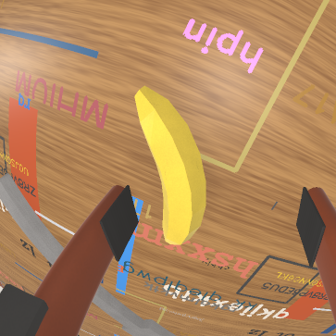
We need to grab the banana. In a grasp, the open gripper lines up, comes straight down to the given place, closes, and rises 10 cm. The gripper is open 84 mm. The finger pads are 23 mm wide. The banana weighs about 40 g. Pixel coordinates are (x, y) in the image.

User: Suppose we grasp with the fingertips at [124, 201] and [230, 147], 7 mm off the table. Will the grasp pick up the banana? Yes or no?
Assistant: Yes
